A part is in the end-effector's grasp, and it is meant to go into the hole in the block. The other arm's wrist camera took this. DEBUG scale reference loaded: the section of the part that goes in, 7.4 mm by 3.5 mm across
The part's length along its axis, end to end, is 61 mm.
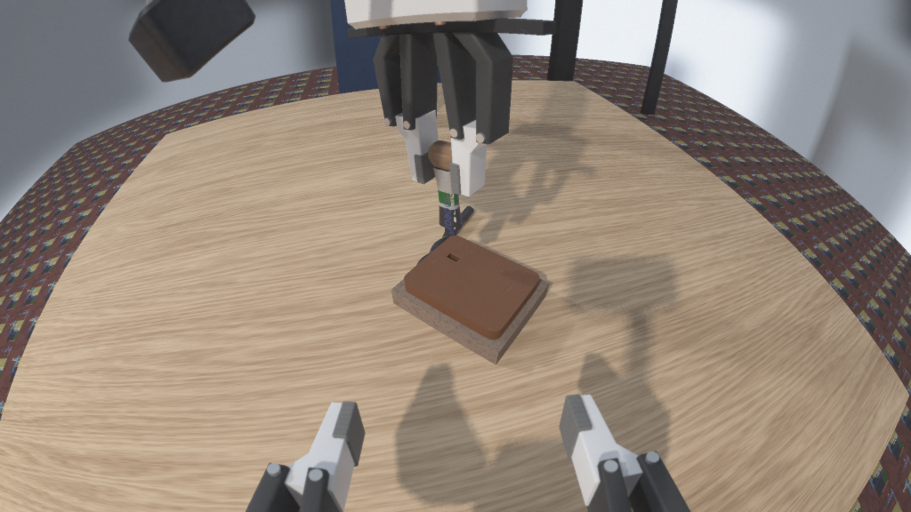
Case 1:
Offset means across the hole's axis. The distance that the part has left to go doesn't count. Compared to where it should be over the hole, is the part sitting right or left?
left
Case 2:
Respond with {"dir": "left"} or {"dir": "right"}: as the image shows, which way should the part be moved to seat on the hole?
{"dir": "right"}
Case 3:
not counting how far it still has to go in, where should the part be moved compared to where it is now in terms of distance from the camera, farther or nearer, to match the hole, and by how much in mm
farther, 4.9 mm
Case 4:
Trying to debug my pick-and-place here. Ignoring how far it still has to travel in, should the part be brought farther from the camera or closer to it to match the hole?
Farther
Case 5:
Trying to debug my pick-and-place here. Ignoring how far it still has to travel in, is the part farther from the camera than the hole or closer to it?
Closer
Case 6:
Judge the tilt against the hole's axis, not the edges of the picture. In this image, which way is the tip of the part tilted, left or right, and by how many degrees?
Right, 4 degrees
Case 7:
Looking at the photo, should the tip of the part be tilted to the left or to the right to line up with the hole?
To the left.
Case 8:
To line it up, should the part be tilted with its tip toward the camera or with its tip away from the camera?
Tilt it 3° with its tip away from the camera.
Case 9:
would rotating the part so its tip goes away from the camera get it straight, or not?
yes
